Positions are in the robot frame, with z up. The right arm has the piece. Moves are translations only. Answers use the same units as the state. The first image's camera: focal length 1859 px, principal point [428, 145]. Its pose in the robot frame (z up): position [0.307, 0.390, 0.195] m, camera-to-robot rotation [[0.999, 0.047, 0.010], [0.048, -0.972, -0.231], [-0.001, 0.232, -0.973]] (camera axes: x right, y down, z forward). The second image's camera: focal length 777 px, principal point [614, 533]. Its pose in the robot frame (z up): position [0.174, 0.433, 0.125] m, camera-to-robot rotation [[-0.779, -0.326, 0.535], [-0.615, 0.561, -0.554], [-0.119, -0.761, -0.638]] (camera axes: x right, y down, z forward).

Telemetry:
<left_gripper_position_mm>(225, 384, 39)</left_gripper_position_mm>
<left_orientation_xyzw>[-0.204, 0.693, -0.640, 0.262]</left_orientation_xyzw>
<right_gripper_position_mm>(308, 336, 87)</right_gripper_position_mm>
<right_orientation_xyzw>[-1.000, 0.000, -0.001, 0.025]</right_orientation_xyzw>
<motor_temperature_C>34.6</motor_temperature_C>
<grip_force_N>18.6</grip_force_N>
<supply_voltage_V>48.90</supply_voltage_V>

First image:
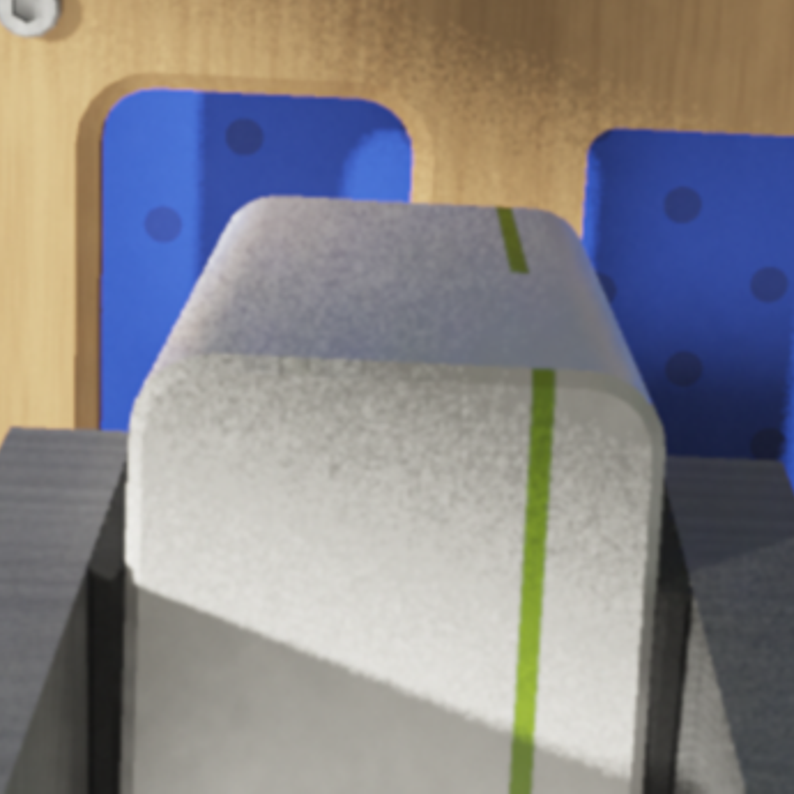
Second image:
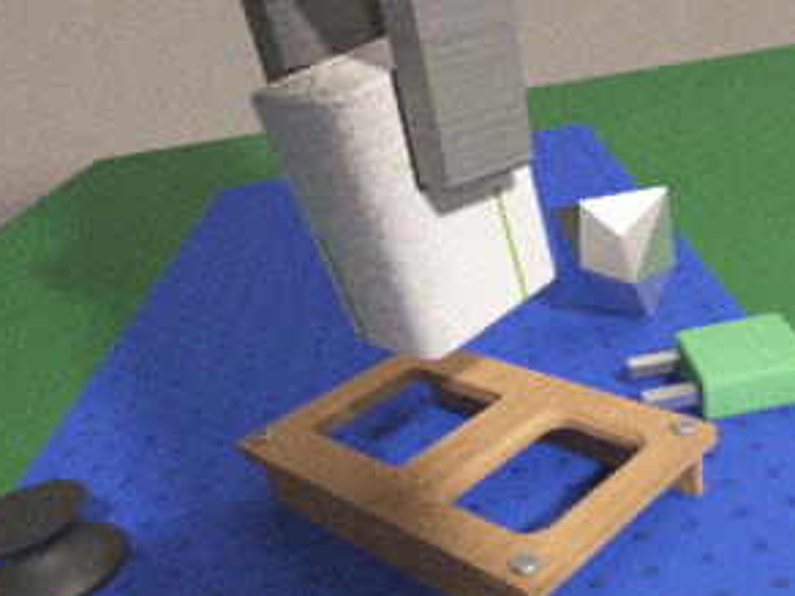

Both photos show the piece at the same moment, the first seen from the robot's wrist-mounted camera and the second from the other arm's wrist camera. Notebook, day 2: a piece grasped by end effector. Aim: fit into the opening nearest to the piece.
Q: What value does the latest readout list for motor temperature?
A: 34.6 C

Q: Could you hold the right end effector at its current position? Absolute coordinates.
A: (308, 336, 87)

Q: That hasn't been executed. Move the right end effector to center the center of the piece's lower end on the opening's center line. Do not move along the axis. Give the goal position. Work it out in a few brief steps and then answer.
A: Now at (308, 336, 87)
Move by (-15, -2, 0)
x: 308 - 15 = 293
y: 336 - 2 = 334
z: 87 + 0 = 87
Final answer: (293, 334, 87)
